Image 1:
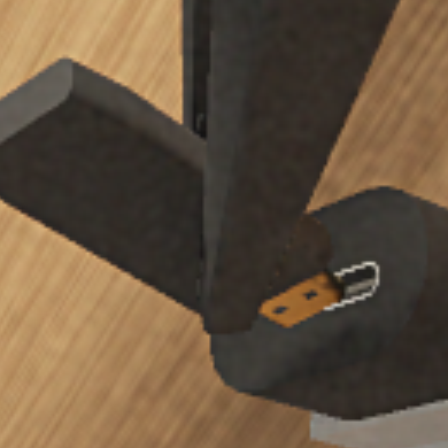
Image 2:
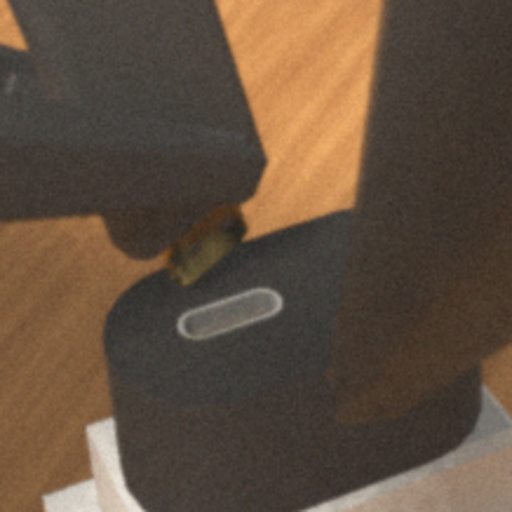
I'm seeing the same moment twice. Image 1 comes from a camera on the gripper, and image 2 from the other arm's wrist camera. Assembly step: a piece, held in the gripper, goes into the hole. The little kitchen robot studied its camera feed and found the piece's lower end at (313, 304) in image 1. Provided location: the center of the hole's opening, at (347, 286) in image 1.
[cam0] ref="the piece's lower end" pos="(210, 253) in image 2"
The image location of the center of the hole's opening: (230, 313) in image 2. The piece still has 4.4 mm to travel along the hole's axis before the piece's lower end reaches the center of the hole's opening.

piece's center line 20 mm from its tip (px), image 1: (182, 220)
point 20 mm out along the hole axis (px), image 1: (187, 232)
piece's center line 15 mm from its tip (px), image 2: (166, 135)
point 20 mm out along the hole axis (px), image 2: (214, 124)
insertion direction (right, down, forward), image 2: [0.08, 0.85, 0.51]
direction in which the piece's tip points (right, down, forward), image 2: [0.25, 0.73, 0.64]
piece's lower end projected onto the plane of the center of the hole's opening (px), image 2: (214, 293)
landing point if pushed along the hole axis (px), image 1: (347, 315)
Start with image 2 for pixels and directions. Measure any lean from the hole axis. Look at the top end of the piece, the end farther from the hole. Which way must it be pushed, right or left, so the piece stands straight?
Right
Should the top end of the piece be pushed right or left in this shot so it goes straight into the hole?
Right.
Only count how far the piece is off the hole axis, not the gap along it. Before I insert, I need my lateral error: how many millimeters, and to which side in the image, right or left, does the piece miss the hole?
1.2 mm, left
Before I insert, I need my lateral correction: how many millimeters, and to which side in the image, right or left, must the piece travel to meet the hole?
1.2 mm, right
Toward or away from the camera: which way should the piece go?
Toward the camera
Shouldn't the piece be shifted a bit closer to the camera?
Yes
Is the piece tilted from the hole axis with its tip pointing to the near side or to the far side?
far side
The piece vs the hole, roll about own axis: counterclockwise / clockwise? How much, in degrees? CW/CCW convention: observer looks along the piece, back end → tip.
17 degrees counterclockwise
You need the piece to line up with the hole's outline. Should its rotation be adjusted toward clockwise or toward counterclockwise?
It should be adjusted toward clockwise.
